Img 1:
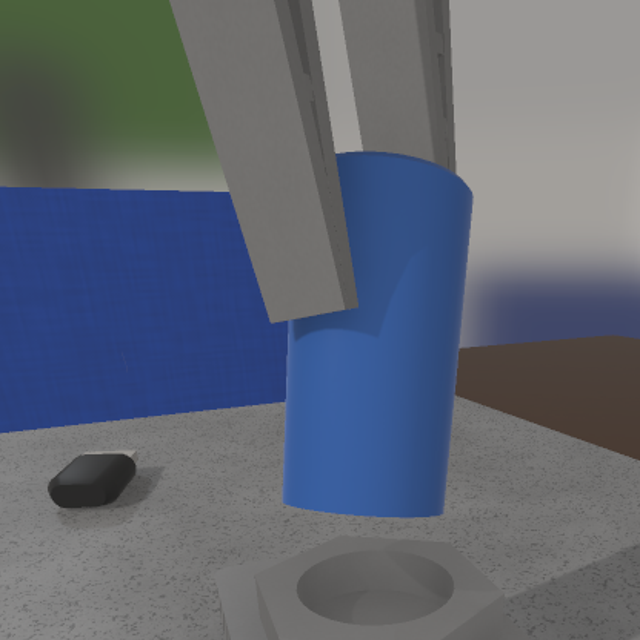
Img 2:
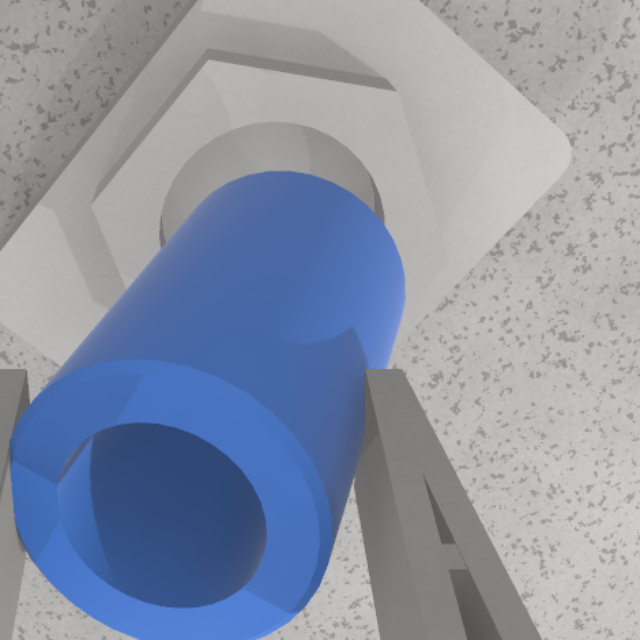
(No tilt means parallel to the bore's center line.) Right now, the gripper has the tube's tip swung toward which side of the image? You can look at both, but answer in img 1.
Left

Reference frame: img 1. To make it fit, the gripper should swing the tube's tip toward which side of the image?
Right

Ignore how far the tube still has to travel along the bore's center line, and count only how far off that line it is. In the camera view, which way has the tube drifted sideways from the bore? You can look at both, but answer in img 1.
To the left

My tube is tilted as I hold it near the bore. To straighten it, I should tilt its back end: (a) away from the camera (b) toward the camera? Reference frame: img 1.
b

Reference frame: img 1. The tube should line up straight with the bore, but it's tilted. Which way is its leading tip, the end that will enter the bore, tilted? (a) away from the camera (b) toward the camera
b

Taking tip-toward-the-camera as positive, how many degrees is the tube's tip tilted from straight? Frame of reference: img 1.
15 degrees
